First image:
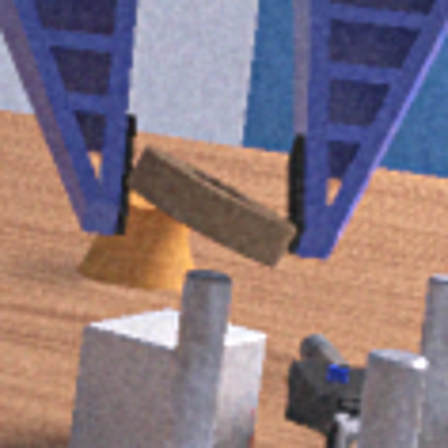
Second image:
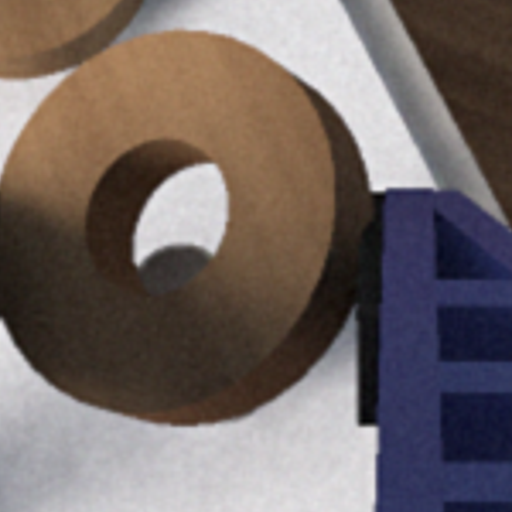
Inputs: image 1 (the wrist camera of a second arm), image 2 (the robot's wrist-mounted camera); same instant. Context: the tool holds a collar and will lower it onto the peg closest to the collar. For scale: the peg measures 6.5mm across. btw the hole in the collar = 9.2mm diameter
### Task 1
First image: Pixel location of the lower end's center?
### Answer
(200, 225)
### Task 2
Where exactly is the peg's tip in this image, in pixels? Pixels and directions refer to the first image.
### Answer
(209, 273)
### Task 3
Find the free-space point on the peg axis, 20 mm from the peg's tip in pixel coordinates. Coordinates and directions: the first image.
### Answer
(227, 123)
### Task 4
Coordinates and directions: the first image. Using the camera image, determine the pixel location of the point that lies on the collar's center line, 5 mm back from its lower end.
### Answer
(218, 191)
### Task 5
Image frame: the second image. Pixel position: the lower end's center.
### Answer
(202, 238)
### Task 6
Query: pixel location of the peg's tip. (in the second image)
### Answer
(179, 292)
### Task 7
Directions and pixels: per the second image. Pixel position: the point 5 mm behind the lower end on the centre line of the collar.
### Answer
(161, 219)
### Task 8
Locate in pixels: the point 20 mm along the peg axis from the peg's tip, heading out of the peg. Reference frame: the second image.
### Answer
(135, 206)
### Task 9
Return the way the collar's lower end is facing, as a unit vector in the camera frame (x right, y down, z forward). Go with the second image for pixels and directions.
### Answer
[0.37, 0.27, 0.89]
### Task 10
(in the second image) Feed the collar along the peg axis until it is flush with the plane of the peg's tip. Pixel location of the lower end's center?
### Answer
(212, 264)
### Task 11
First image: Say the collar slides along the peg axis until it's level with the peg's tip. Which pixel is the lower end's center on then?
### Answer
(194, 274)
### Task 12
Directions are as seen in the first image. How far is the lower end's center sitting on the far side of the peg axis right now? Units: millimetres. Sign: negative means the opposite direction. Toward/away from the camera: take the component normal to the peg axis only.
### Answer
-1.9
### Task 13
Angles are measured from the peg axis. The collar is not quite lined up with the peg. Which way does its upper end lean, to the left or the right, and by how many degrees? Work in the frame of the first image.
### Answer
To the right, 22°
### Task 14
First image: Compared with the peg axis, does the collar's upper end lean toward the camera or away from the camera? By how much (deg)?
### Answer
away, 3 deg
